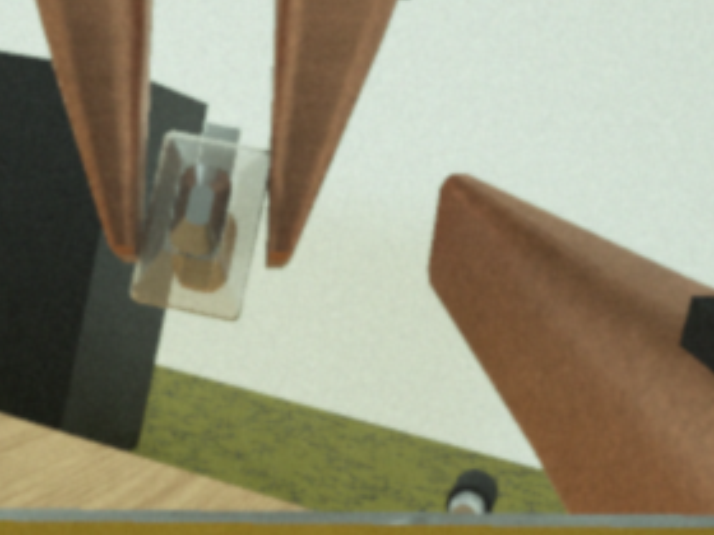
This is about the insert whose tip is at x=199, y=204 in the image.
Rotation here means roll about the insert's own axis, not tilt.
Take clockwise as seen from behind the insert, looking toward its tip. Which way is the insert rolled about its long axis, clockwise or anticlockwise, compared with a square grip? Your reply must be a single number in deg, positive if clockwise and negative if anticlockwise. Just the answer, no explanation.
-9.5
